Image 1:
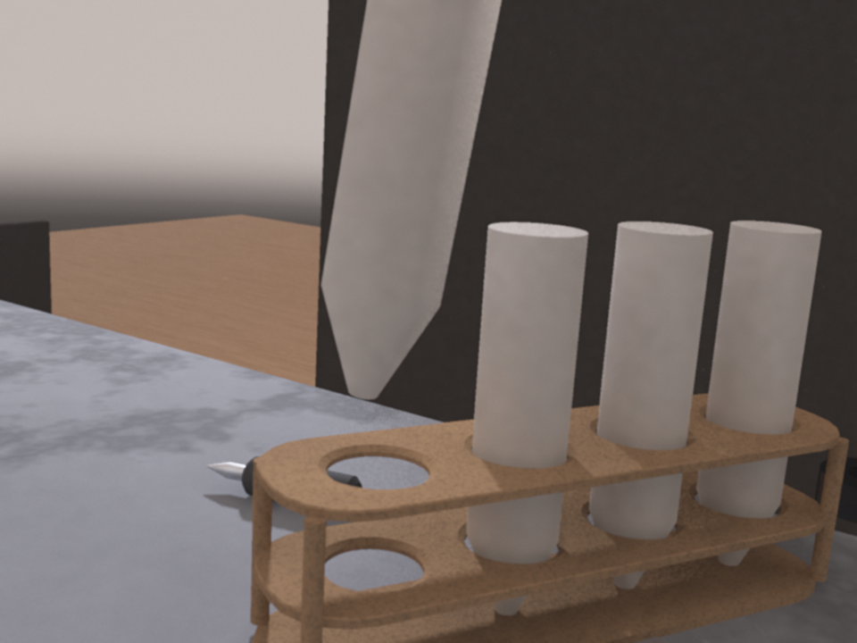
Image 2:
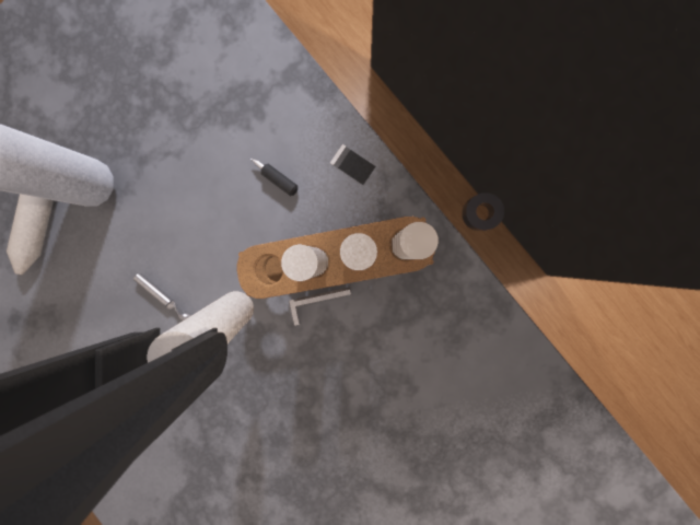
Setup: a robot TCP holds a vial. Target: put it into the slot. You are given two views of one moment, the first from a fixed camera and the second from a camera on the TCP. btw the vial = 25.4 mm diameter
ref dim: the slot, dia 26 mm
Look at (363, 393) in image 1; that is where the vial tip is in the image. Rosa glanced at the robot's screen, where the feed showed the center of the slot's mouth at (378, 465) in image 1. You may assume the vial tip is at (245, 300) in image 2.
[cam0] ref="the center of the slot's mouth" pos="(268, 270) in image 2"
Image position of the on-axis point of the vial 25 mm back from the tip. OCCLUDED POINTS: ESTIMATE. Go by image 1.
(382, 284)
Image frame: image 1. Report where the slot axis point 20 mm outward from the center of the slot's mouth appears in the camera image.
(382, 388)
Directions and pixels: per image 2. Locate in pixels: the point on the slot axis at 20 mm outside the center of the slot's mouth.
(261, 271)
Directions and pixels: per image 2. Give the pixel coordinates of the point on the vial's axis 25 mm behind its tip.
(235, 309)
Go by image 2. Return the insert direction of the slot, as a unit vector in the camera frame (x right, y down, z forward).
[0.06, 0.00, 1.00]
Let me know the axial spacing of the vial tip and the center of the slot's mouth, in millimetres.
26.7
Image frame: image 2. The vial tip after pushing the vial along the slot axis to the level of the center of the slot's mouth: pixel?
(257, 296)
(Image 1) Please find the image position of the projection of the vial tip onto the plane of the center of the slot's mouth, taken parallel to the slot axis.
(357, 507)
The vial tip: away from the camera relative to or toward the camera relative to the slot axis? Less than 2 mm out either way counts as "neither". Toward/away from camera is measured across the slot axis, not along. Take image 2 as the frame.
Away
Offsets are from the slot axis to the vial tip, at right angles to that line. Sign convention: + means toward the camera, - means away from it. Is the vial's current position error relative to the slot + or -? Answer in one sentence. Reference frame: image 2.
The error is -.
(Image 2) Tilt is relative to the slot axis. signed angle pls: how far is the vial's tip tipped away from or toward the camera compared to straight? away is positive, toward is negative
+4°
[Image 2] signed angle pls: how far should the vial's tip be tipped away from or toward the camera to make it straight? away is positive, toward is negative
-4°
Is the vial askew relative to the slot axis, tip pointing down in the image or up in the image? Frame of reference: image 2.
Up
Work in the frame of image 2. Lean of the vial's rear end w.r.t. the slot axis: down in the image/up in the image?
Down
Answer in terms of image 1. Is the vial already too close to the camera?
Yes
